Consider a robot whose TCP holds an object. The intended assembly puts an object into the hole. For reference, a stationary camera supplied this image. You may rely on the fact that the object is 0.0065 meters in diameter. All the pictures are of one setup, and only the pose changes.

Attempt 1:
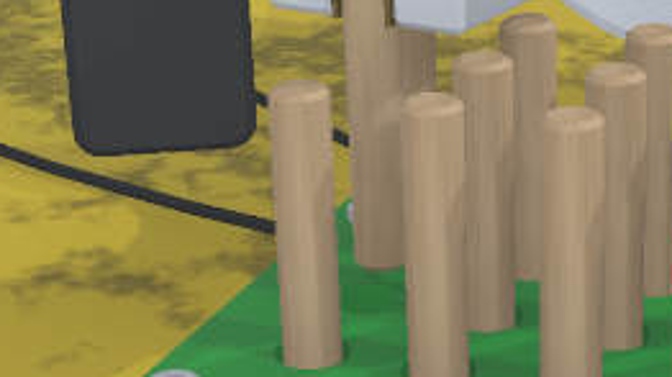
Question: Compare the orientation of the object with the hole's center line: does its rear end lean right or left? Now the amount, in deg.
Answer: 0°
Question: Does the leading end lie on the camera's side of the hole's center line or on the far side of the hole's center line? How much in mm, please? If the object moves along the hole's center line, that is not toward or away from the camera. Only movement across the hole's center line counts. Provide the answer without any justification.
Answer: 4.1 mm to the far side

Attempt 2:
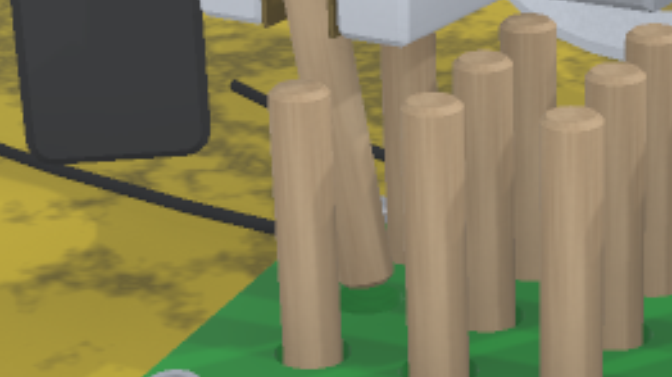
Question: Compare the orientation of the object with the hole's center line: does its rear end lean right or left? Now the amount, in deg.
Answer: 8° left
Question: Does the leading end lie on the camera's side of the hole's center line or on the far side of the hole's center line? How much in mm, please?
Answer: 1.6 mm to the camera's side

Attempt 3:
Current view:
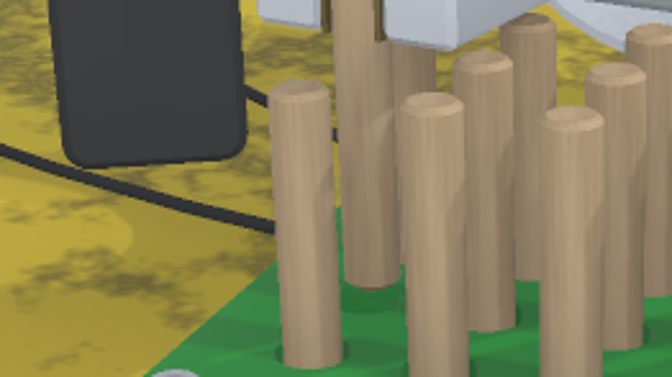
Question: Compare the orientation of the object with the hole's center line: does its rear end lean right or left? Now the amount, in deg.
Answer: 0°
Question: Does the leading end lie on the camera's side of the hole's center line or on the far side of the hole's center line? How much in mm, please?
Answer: 0.5 mm to the camera's side

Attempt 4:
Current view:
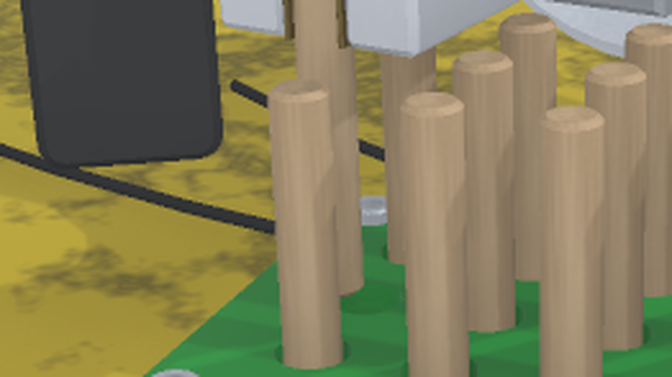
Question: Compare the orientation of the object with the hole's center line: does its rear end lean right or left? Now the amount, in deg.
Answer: 0°
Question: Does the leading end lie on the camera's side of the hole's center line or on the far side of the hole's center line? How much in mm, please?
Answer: 1.3 mm to the camera's side

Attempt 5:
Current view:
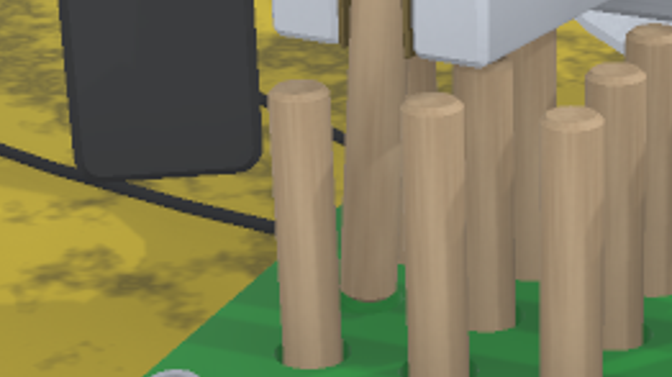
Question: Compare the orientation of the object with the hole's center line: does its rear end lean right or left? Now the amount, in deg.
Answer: 5° right
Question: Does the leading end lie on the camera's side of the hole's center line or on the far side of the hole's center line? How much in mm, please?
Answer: 3.8 mm to the camera's side
